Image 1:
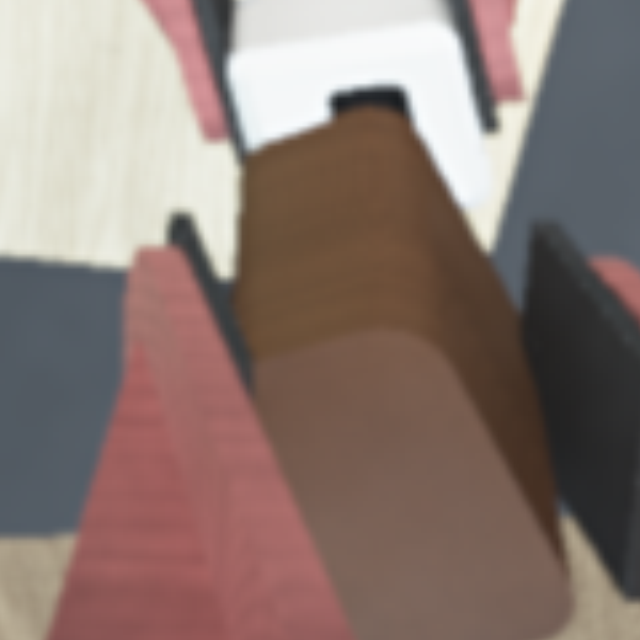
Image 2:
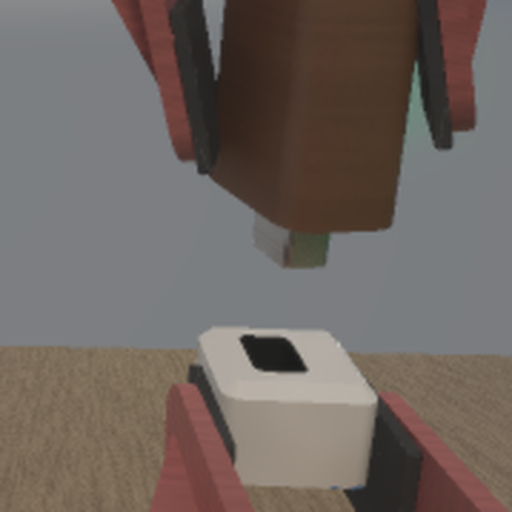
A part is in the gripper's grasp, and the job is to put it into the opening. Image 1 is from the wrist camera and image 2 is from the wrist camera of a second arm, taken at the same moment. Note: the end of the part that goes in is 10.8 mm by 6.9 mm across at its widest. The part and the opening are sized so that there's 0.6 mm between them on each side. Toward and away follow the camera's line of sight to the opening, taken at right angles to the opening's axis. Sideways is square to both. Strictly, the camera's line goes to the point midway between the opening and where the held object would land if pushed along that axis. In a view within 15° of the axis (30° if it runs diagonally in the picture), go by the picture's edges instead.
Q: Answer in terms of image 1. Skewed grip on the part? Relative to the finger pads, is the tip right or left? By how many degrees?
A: 14° right
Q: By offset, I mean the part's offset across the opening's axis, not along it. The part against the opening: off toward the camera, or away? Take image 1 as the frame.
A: toward the camera
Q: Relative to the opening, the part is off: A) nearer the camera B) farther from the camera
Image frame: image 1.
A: A
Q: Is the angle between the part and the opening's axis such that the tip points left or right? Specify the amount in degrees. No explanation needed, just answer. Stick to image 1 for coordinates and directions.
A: 0°
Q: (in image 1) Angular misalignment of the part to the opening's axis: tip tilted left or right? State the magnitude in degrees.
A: 0°
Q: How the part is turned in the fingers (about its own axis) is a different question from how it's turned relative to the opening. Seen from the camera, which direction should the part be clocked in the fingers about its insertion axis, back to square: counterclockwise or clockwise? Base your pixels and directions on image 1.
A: clockwise
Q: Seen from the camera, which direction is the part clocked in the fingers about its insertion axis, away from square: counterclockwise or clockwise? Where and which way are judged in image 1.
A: counterclockwise
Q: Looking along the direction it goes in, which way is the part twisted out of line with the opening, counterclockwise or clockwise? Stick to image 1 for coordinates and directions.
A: It's twisted 13° counterclockwise out of line.
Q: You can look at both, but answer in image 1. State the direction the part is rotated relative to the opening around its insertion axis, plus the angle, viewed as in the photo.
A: counterclockwise, 13°
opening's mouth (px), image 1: (377,137)
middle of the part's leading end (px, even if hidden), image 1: (377,205)
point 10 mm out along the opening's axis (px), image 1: (380,186)
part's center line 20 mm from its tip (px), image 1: (385,328)
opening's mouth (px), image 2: (272,353)
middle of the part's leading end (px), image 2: (288,255)
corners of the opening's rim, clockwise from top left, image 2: (236,334), (288,336), (311,373), (255,371)
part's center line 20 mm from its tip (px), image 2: (302,123)
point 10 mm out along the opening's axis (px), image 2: (279,293)
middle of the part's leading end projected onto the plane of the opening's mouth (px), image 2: (276,360)
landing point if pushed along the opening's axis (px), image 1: (371,118)
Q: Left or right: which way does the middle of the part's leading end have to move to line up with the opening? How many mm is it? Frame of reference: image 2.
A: 0.7 mm left
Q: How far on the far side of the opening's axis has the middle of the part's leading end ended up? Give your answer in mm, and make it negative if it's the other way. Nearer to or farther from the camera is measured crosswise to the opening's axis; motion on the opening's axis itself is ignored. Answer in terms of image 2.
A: -2.0
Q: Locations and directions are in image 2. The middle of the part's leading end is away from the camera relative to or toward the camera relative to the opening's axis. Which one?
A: toward
